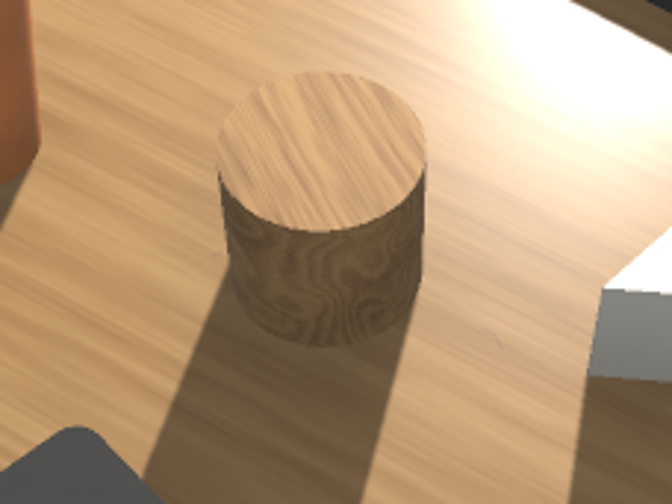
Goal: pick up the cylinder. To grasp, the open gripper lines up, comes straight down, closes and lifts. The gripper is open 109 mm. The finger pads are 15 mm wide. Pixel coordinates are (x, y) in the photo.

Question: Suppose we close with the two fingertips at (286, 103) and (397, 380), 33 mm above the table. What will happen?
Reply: It's held firmly, and lifts cleanly.
